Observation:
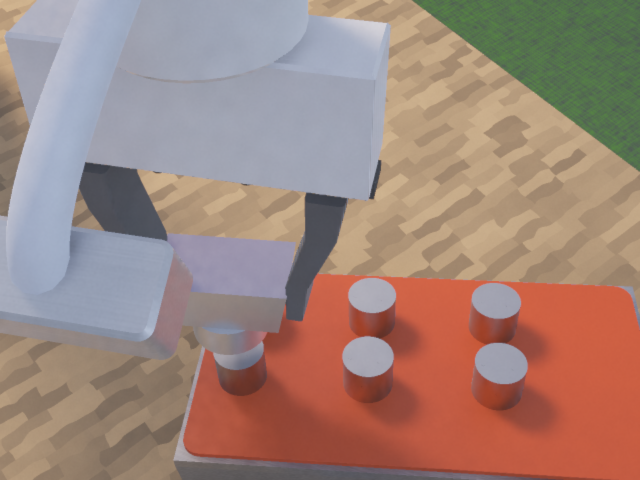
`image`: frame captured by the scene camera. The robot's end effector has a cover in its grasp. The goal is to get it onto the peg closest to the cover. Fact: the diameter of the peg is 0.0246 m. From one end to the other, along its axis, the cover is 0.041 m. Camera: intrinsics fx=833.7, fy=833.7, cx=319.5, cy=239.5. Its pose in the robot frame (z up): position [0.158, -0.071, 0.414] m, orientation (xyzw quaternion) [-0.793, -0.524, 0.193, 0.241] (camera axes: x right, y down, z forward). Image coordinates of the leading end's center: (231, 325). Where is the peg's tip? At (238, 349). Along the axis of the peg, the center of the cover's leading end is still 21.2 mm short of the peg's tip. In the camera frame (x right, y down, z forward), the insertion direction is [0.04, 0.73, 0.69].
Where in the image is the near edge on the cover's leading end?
(236, 354)

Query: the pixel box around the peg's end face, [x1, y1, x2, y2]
[213, 330, 263, 369]

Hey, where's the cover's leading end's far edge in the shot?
(226, 298)

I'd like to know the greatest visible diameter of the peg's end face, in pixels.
51

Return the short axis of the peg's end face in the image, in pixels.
39

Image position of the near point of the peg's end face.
(241, 369)

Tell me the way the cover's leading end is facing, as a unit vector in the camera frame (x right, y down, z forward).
[-0.01, 0.72, 0.69]

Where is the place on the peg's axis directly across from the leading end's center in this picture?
(233, 321)

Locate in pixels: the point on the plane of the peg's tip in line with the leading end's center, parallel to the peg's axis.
(236, 354)

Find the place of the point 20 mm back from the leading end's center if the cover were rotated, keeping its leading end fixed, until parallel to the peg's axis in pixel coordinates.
(226, 296)

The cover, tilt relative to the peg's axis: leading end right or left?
left

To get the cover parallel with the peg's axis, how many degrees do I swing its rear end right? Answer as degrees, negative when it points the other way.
-2.3

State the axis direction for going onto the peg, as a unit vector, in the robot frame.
[0.17, -0.09, -0.98]

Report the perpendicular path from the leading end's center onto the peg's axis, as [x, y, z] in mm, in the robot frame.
[-2.2, 1.9, -0.5]

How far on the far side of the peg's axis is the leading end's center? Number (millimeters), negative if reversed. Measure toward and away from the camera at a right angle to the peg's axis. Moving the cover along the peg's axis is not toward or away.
-2.6

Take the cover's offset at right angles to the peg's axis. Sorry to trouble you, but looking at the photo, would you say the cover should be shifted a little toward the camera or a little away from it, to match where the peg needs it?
away

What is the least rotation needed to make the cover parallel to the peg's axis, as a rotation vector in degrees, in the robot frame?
[2, -1, 0]

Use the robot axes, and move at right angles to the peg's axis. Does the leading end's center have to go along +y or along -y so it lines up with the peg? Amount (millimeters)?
1.9 mm +y

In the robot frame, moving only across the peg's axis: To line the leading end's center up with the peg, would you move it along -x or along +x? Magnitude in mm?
2.2 mm -x

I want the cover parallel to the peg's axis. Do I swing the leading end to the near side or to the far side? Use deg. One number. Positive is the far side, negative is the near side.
-1.1

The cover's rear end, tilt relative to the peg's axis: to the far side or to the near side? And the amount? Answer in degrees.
1.1° to the near side

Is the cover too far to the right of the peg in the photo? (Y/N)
N

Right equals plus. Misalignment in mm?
-1.5 mm
